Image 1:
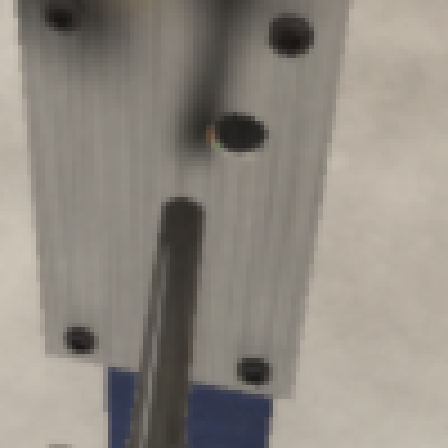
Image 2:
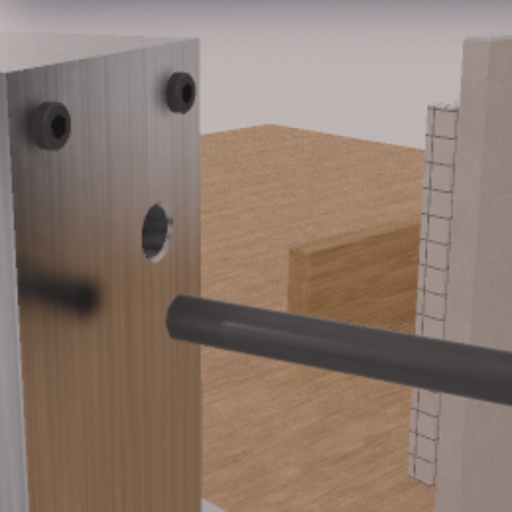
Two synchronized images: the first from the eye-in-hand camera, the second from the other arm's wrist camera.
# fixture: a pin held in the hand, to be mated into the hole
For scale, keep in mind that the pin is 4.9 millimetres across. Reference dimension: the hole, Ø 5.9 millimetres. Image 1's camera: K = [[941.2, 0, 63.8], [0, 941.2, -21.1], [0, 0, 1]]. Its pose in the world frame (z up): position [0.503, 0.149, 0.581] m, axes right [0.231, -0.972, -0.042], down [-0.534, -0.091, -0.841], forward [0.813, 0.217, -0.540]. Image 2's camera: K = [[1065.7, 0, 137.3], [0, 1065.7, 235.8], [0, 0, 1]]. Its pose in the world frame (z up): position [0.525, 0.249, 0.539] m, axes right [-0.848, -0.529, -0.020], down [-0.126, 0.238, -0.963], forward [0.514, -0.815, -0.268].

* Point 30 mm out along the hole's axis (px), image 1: (210, 369)
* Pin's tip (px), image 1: (183, 209)
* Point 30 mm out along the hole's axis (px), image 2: (424, 270)
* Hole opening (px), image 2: (157, 231)
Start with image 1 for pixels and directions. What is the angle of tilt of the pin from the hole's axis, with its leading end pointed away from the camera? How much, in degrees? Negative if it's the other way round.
-1
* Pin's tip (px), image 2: (174, 316)
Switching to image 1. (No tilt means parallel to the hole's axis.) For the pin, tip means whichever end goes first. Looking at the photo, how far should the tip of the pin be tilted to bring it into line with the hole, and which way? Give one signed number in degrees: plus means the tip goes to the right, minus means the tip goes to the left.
2°
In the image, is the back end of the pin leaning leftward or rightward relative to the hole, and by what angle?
Rightward, 2°
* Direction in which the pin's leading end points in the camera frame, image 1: [0.19, -0.55, 0.81]
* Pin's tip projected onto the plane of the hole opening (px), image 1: (189, 177)
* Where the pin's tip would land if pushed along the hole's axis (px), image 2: (133, 308)
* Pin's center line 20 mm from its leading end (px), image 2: (357, 350)
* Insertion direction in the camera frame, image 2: [-0.85, -0.13, 0.51]
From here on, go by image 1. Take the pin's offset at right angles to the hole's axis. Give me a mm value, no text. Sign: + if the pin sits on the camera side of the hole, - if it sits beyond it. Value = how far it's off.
-8
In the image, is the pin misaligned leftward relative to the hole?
Yes
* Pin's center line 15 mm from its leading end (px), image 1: (170, 321)
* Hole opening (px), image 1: (238, 136)
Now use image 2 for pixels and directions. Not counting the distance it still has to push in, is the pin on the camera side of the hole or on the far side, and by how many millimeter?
On the camera side, 2 mm.
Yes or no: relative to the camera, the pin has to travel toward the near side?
No
